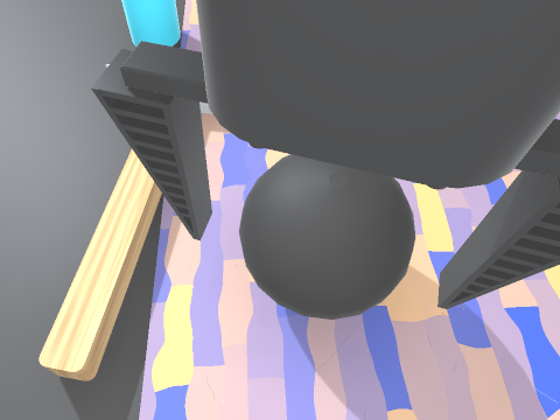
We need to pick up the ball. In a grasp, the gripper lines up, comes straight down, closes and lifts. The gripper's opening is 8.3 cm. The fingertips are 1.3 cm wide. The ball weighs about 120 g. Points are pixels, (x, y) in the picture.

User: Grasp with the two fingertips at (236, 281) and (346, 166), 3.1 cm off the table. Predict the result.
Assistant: It's held firmly, and lifts cleanly.
